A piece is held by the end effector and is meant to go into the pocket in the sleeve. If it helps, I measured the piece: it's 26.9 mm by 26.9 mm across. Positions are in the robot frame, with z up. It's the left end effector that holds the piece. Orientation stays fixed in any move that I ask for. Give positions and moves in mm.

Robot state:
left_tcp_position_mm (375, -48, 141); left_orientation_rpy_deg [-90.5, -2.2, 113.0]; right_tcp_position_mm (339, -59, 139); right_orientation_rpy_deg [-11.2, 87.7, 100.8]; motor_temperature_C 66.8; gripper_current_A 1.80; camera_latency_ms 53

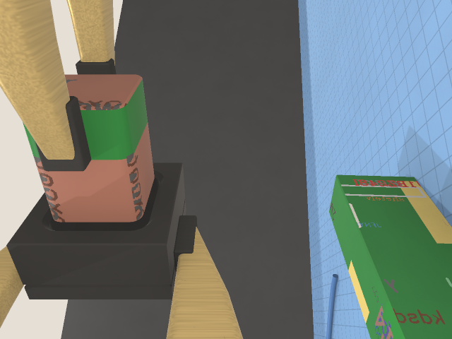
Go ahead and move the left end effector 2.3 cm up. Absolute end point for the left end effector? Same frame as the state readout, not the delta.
(375, -48, 164)
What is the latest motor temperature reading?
66.8 C
